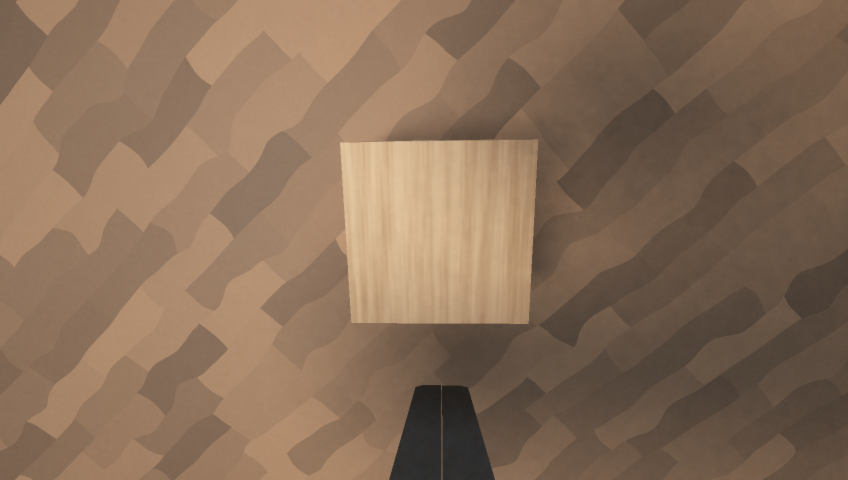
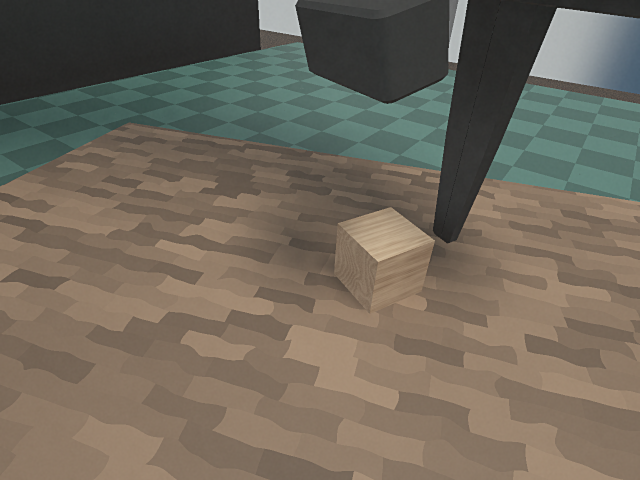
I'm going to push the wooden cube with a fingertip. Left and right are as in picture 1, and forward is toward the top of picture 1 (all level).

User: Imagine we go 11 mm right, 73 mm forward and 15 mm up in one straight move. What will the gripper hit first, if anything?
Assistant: The wooden cube
